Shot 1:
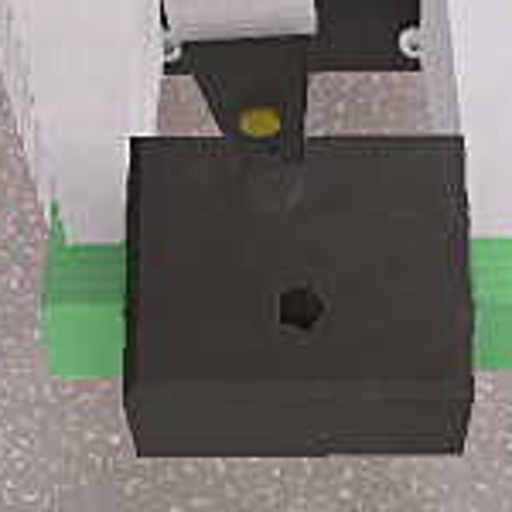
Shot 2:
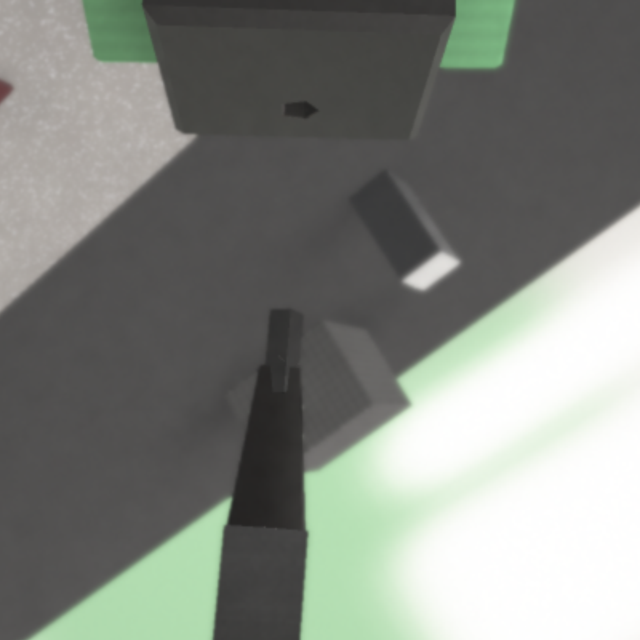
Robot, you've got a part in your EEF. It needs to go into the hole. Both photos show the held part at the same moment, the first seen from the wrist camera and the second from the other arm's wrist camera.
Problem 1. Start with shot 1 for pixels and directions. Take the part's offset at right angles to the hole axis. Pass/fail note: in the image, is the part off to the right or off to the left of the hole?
Off to the left
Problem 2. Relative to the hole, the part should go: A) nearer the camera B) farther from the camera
B
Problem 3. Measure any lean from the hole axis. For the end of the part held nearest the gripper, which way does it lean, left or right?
left
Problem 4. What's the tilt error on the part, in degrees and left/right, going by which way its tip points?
4.0° right
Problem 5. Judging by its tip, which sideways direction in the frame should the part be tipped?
Left
